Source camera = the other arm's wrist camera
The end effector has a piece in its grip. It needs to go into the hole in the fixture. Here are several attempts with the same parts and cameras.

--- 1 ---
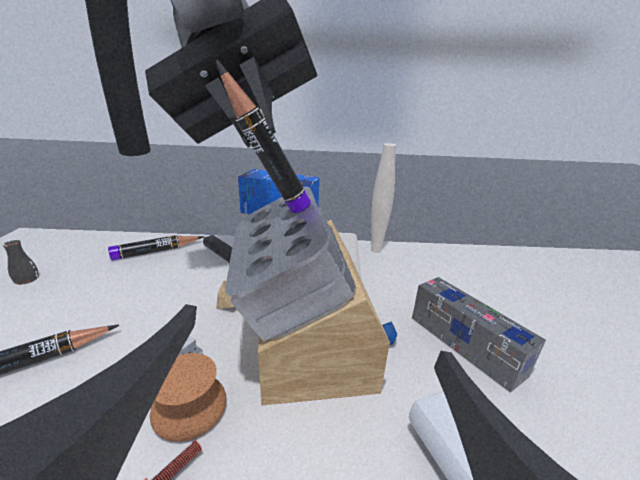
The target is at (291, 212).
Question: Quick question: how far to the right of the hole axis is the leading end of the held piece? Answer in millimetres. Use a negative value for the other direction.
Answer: 9.0
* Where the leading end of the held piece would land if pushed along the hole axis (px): (301, 207)

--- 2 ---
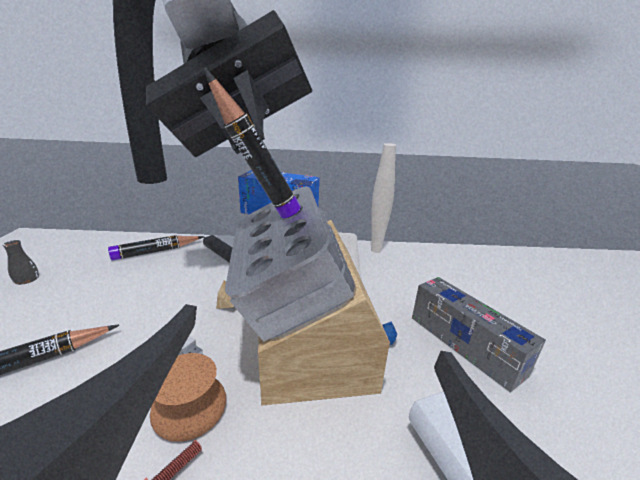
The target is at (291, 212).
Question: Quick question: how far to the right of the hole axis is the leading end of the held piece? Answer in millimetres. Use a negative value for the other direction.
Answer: 0.0
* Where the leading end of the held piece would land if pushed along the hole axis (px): (291, 212)

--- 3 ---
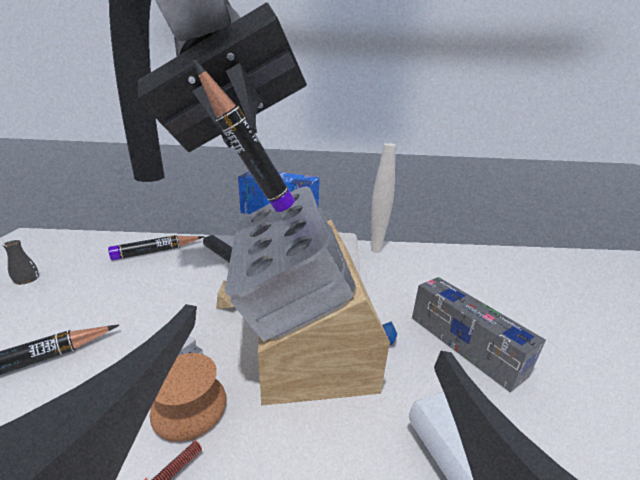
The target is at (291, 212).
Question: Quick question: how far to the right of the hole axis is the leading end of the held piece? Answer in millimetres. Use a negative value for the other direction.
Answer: -1.3
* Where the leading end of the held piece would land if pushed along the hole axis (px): (289, 213)

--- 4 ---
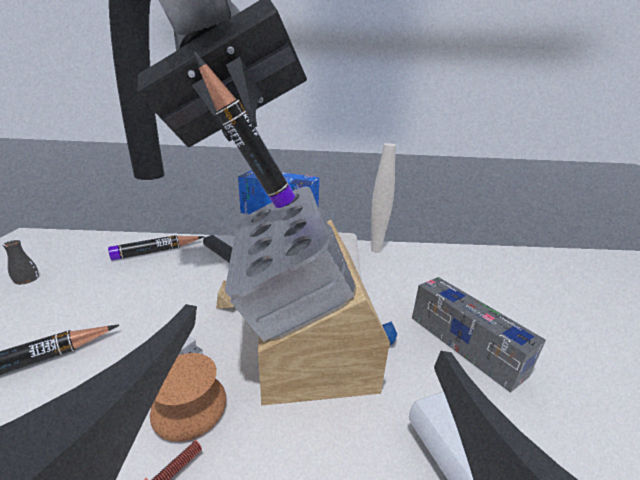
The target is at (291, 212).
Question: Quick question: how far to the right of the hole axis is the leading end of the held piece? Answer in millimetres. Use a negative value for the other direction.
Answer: 0.4
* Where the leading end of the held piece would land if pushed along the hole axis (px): (292, 212)

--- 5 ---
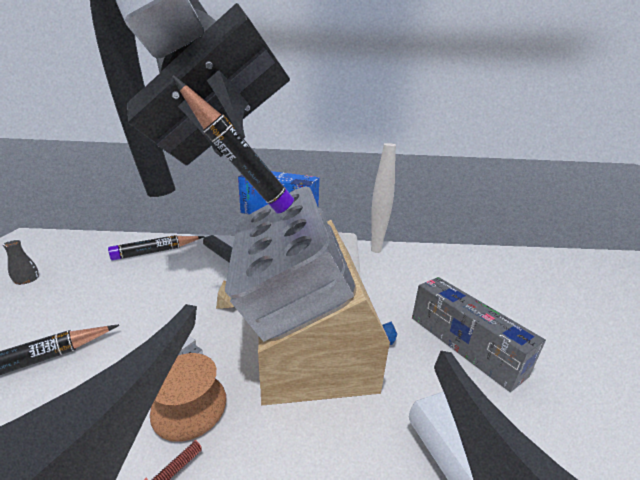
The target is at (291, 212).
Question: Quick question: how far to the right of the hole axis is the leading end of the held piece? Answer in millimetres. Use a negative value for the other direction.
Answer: -1.4
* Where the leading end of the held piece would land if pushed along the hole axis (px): (289, 213)

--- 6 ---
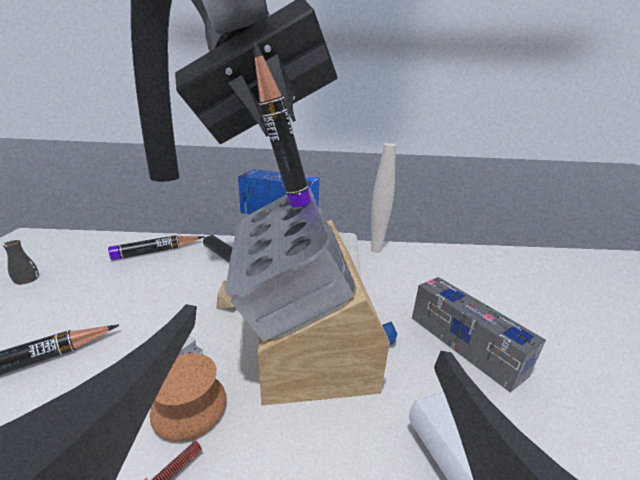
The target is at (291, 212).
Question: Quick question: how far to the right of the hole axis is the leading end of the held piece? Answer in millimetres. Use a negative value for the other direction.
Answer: 10.4
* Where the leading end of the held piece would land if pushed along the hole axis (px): (302, 205)
